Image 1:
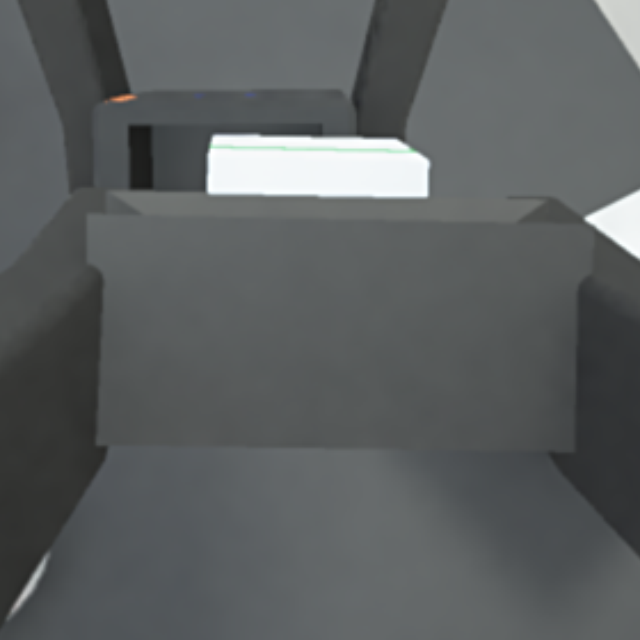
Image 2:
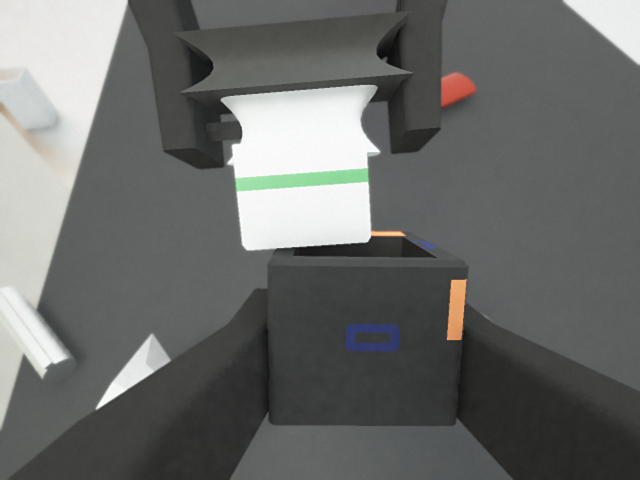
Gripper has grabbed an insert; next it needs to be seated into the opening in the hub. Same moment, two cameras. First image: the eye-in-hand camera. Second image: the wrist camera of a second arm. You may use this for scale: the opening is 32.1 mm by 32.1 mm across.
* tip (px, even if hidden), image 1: (301, 225)
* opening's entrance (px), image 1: (226, 220)
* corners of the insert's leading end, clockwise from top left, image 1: (218, 139), (389, 142), (383, 310), (214, 307)
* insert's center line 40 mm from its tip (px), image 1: (329, 307)
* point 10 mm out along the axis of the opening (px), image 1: (219, 234)
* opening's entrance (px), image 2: (357, 244)
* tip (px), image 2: (310, 238)
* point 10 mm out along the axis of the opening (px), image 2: (358, 207)
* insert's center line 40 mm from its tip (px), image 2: (298, 80)
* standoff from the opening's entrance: 1.5 mm
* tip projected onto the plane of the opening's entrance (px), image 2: (310, 243)
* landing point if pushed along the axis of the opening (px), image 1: (301, 223)

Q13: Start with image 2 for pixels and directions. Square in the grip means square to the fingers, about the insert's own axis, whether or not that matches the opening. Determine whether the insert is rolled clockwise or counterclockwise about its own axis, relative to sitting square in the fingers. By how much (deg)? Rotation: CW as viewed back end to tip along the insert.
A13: 0.0 degrees

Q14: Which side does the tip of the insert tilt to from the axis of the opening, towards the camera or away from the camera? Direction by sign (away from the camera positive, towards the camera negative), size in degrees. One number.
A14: -0.9

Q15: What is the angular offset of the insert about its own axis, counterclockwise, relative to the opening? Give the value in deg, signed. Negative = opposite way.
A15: -2.3

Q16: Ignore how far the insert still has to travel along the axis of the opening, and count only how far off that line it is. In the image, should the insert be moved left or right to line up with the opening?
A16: Right

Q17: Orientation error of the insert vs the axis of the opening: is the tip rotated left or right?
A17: right

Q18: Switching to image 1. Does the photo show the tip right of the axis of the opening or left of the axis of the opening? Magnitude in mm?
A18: right, 12.5 mm

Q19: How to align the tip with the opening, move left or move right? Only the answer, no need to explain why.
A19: left
